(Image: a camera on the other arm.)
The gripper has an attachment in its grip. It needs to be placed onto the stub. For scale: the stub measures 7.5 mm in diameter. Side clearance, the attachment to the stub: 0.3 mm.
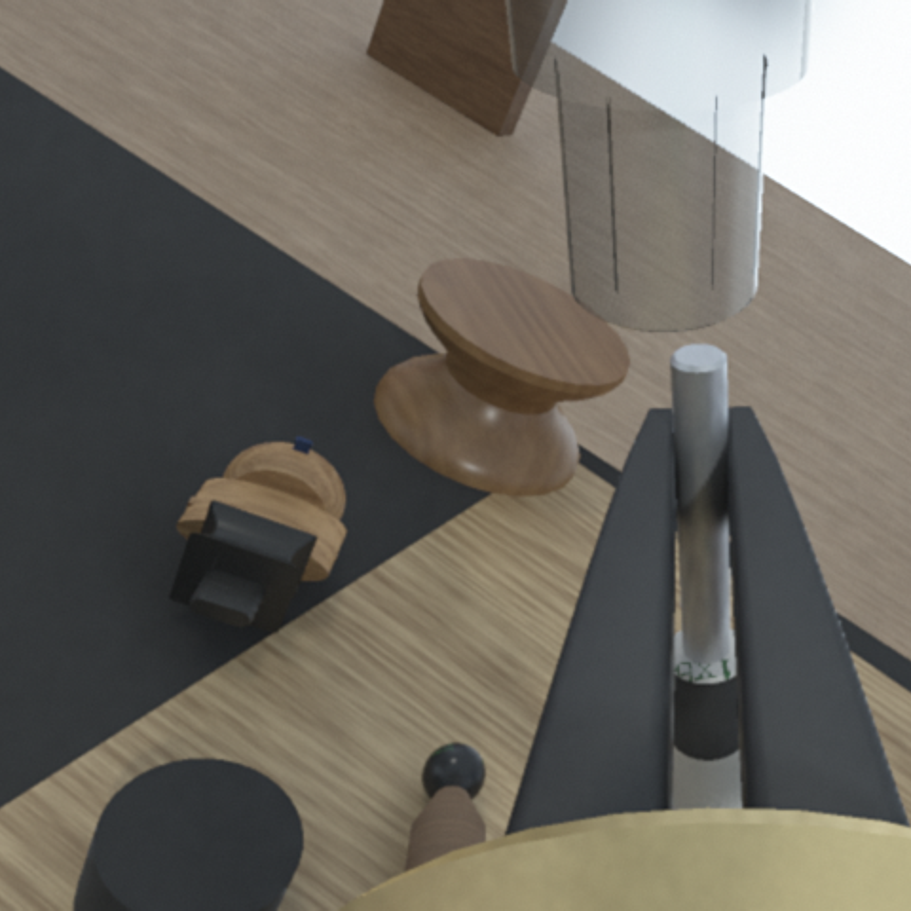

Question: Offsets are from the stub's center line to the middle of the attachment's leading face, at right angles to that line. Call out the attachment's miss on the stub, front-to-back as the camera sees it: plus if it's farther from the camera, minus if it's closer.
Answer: -41 mm
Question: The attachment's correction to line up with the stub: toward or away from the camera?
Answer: Away
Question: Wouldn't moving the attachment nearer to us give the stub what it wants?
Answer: No
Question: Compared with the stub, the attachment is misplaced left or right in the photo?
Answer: Left
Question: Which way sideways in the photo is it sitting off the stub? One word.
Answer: left
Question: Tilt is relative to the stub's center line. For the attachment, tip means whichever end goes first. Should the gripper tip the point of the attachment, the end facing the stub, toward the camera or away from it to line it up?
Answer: Toward the camera
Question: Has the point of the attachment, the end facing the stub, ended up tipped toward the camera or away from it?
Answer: Away from it
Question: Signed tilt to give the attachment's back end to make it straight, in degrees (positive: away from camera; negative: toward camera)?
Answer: +6°
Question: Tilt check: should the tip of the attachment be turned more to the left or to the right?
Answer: right
